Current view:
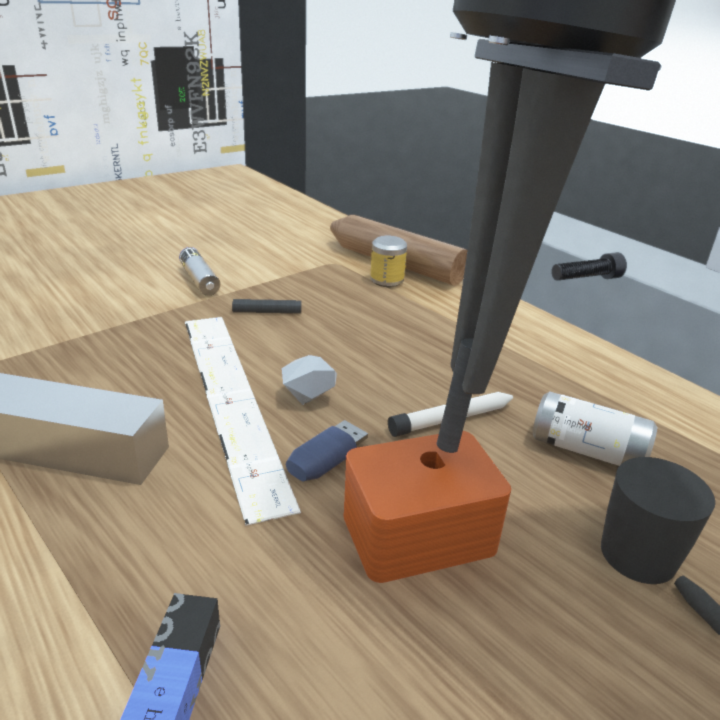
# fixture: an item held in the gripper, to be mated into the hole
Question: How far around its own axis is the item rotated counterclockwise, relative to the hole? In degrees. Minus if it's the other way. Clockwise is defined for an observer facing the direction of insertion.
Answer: -9
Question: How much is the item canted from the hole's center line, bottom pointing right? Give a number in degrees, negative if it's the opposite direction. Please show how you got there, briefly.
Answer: Bottom at (448,446)
20 mm back along its center line: (459,399)
If it were straight, that would be at (455,400)
The difference has a component of 4.6 px right
At about 2.91 px/mm, that's 4.6 / 2.91 = 1.6 mm
Its back end leans asin(1.6 / 20) = 5° that way, so its bottom points left
Final answer: -5
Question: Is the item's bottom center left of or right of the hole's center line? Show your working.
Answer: Bottom at (448,446), hole at (433,459)
Gap along the axis ≈ 5.4 mm
Pushed straight in, it lands at (446,457)
Its miss has a component of 12.4 px right
Scale that way ≈ 2.76 px/mm
Offset = 12.4 / 2.76 = 4.5 mm
Final answer: right
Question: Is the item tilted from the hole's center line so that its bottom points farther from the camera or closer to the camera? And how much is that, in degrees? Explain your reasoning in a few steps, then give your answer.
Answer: If it were straight, the item would be seen about 52° from end-on
It's seen about 58° from end-on
Its back end leans 58 - 52 = 6° farther from the camera, so its bottom points closer to the camera
Final answer: 6° closer
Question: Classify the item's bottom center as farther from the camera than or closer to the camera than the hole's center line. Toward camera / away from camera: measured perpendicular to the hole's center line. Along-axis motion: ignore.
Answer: farther
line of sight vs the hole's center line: 51°
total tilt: 7°
